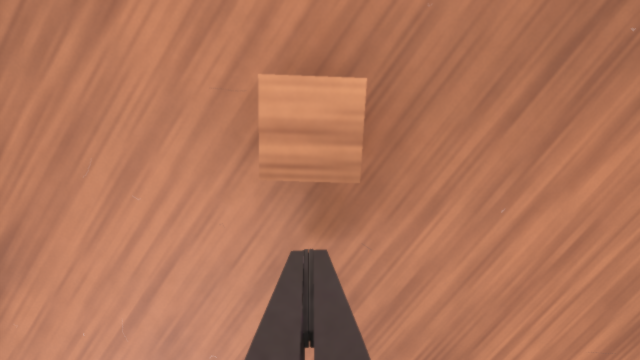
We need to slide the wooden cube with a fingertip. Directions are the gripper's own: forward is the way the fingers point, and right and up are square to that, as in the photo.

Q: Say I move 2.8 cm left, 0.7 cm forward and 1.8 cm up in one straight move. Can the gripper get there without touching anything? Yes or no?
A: Yes
